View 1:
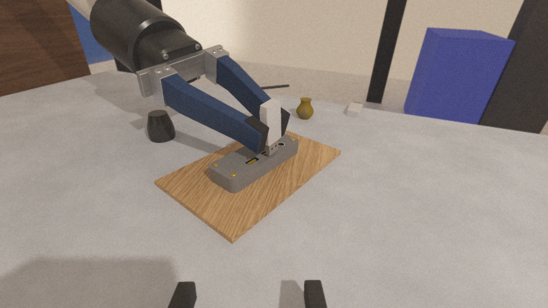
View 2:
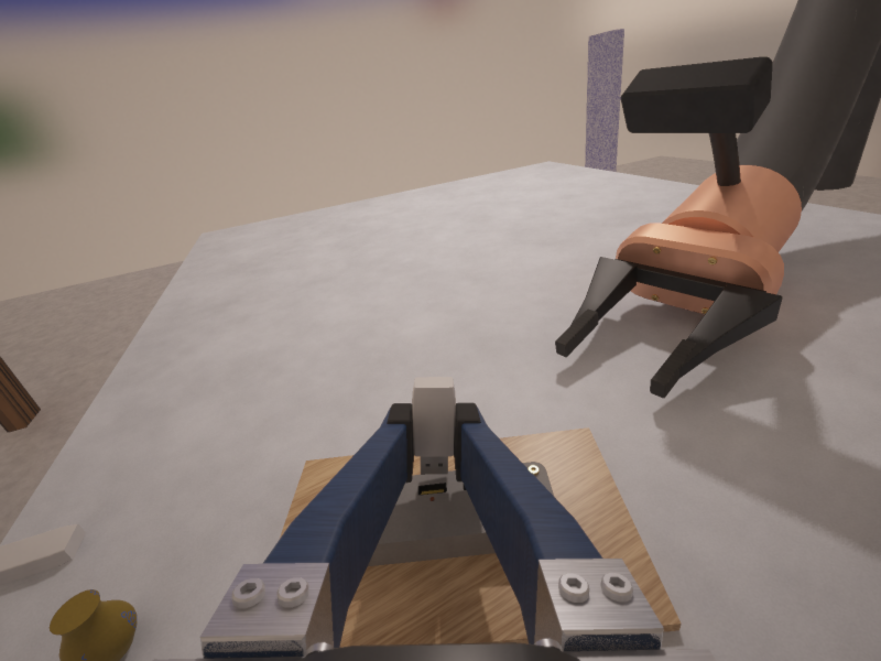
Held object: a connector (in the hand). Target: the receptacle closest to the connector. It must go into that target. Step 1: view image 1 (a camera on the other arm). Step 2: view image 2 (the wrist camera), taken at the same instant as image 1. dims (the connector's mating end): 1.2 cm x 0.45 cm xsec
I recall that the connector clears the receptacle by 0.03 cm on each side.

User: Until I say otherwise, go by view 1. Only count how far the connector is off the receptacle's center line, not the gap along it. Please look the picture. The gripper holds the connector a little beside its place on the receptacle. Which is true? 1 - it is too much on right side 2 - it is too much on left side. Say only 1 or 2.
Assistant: 1
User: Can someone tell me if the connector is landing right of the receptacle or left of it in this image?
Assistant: It's landing right of it.
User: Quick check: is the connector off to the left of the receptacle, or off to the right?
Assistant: It's off to the right.
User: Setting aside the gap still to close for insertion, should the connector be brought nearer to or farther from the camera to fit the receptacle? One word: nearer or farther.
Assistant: farther
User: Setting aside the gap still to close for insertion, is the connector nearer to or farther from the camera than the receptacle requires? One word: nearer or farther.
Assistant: nearer
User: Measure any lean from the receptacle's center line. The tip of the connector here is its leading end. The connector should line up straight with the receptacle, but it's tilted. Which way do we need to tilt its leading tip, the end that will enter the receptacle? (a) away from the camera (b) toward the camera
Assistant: b
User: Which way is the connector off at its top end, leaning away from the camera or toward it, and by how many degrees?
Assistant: Toward the camera, 8°
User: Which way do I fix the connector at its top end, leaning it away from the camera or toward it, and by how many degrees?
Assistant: Away from the camera, 8°
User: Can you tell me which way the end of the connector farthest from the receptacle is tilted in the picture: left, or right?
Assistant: Left
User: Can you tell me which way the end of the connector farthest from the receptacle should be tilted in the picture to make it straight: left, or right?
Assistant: Right
